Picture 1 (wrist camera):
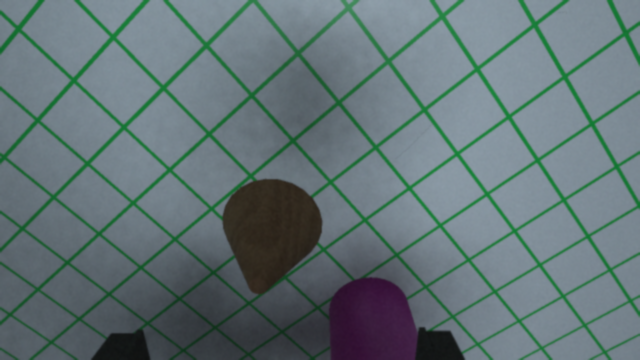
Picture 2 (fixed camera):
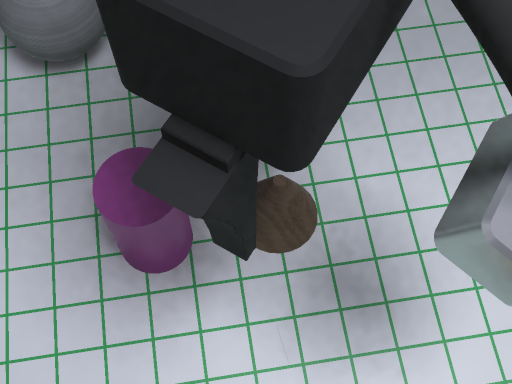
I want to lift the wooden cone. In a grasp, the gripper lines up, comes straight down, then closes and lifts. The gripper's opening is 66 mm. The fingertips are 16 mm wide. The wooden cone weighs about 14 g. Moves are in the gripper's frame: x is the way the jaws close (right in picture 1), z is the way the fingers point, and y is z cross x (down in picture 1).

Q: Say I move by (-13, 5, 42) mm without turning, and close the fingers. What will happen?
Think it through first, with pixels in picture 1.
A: Open fingertips: (163, 267) and (349, 266)
Their height above the table: 31 mm
Way in: clear.
The fingers overlap it by 10 mm from their tips.
Width at the pads: 14 mm
Once gripped, the pads press on it about 25° from head-on.
Weight: about 14 g
Center of mass: (269, 239), 0 mm horizontally from the middle of where it's gripped
The pads can hold that.
Answer: It's held firmly, and lifts cleanly.

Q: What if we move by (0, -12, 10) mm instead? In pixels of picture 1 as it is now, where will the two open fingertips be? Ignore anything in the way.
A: (156, 287) and (410, 285)

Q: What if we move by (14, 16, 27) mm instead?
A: (234, 323) and (434, 322)
